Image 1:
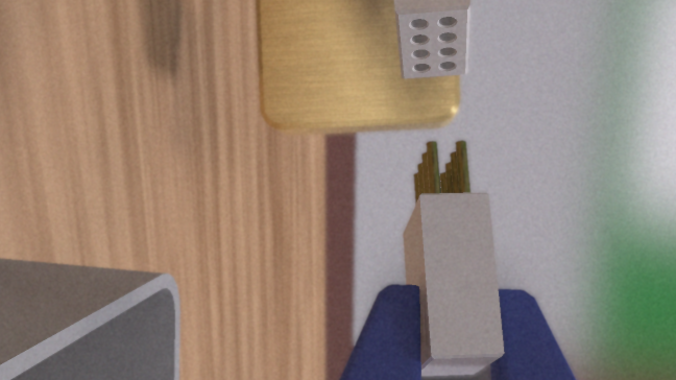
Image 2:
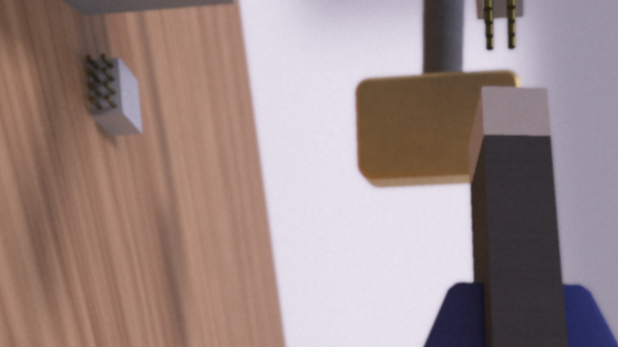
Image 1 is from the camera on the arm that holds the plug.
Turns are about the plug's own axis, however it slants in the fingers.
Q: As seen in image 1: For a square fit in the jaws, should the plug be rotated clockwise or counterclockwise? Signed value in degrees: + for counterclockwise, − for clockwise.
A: 0.2

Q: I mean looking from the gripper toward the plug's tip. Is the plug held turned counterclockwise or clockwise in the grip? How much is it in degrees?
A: 0.2° clockwise

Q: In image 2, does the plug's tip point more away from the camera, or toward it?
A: Toward
